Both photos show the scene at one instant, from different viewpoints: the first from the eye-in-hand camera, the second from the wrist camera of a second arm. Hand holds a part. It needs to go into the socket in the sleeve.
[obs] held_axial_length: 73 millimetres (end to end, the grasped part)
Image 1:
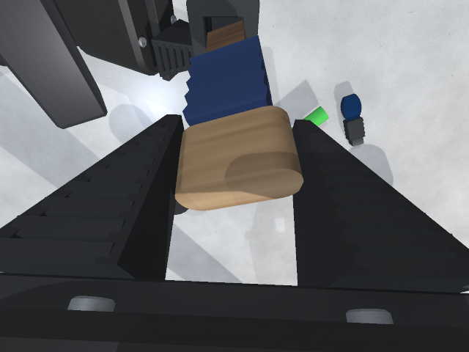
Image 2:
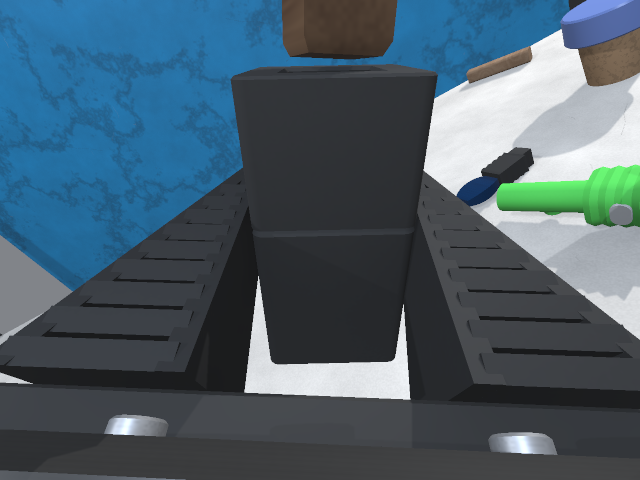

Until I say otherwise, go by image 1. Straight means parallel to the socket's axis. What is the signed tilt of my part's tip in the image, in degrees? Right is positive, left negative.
-4.4°
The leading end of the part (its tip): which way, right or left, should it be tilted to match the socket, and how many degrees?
Right, 4.4°
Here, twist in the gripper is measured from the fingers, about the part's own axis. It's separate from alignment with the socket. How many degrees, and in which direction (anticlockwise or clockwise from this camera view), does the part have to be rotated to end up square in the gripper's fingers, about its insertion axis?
18.6°, clockwise
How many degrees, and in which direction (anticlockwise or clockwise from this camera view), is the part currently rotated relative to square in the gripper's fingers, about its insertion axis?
18.6°, anticlockwise
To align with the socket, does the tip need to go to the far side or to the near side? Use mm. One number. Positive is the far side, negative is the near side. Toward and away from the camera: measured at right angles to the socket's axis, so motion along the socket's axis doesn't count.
0
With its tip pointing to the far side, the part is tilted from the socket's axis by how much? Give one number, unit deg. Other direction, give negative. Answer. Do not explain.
-1.8
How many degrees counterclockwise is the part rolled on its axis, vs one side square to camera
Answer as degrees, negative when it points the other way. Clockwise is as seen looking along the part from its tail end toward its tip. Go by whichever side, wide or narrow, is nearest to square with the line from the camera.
15.6
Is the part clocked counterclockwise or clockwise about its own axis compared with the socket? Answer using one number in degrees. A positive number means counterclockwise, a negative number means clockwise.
17.1
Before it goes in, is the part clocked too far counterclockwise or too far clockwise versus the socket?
counterclockwise
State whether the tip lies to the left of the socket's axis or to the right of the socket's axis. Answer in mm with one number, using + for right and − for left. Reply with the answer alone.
3
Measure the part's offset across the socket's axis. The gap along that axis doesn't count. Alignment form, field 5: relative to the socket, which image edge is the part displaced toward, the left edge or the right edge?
Right edge
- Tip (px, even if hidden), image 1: (230, 41)
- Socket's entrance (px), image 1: (224, 38)
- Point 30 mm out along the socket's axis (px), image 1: (218, 78)
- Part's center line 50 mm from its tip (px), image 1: (234, 127)
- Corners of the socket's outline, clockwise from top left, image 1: (204, 17), (242, 18), (241, 56), (207, 55)
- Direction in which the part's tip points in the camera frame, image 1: [-0.03, -0.84, 0.55]
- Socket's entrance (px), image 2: (330, 68)
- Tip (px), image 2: (333, 56)
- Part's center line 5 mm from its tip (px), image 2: (334, 22)
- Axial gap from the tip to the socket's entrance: 2 mm
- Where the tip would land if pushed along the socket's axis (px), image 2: (333, 68)
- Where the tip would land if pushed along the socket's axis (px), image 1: (230, 39)
